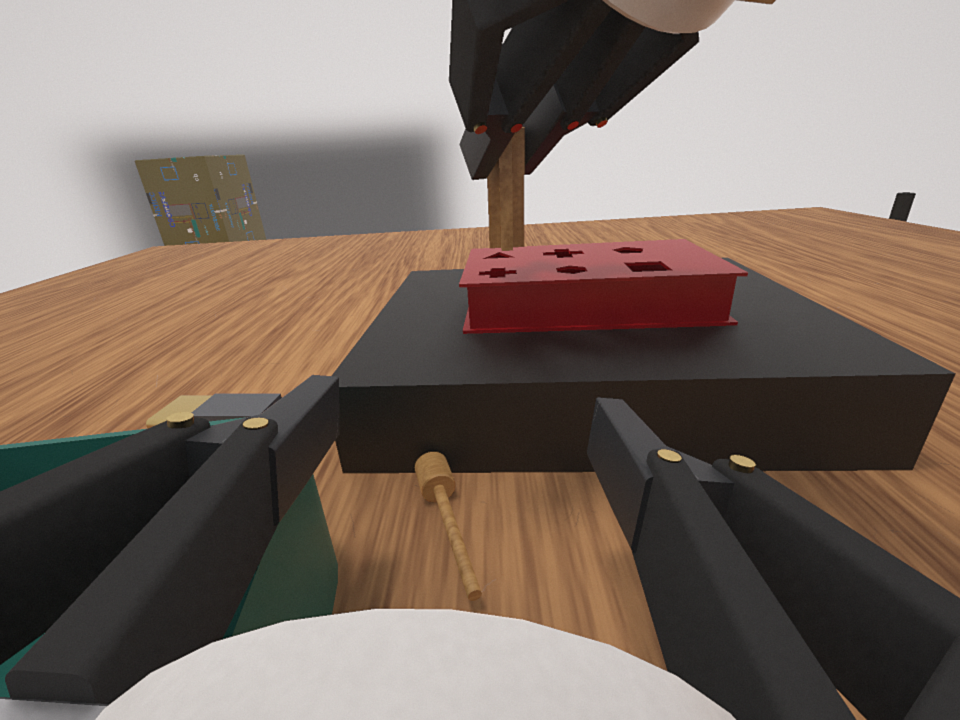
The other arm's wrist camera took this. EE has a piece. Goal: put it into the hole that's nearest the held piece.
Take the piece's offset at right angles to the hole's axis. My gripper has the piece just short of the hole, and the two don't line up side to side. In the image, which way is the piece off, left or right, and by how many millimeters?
Right, 5 mm
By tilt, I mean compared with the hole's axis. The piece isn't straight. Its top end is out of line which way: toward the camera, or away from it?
toward
